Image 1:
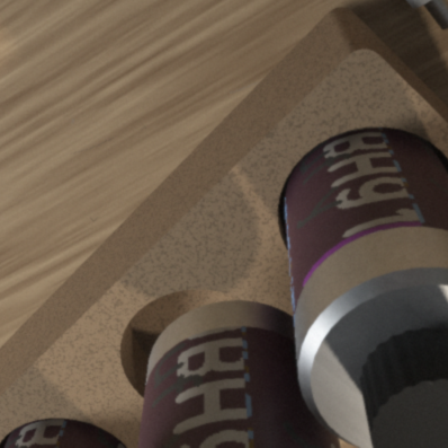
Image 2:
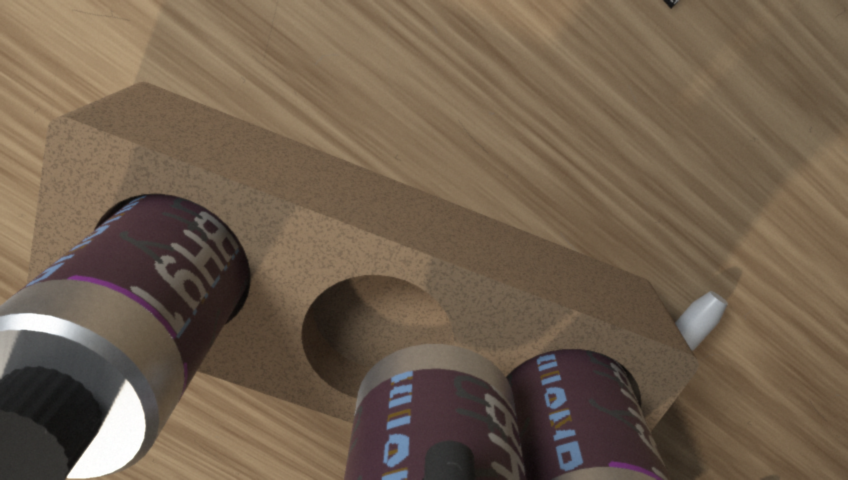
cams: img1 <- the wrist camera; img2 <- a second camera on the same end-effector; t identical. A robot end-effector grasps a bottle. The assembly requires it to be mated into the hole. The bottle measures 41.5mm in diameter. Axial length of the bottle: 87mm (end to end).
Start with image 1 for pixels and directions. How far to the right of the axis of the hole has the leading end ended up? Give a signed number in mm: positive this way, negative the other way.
8.7
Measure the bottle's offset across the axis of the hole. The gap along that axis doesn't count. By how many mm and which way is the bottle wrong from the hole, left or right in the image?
8.7 mm right
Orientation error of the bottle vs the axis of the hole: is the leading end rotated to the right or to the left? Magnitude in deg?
3 deg left
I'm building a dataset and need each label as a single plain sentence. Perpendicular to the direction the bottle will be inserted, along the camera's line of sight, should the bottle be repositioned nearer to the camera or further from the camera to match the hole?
It should be repositioned further from the camera.
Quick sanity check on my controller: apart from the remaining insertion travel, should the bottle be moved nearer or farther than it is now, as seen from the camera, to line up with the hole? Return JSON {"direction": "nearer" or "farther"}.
{"direction": "farther"}
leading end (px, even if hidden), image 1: (235, 366)
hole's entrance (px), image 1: (201, 358)
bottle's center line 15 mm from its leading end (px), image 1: (237, 412)
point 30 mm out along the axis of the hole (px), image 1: (192, 442)
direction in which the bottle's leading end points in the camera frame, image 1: [-0.03, -0.43, 0.90]
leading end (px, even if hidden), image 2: (435, 400)
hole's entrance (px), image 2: (377, 341)
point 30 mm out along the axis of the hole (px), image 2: (365, 411)
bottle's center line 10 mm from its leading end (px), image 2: (435, 428)
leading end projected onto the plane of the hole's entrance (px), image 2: (436, 354)
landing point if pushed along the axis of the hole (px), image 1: (237, 314)
